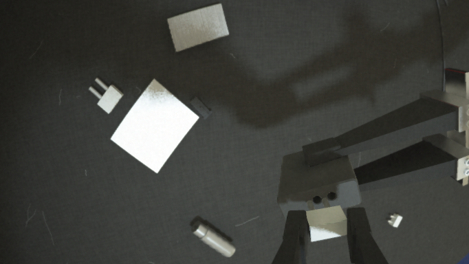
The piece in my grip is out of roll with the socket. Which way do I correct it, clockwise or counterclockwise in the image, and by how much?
Counterclockwise, by 12°.
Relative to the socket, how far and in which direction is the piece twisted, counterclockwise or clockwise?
It's twisted 12° clockwise.
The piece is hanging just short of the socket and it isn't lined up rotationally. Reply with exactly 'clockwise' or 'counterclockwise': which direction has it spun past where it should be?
clockwise
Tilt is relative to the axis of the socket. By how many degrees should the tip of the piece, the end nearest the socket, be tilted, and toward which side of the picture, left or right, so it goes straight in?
9° to the right
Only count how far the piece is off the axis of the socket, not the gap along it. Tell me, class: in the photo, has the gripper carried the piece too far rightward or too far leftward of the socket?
It has carried it too far leftward.
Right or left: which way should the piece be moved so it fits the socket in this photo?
right
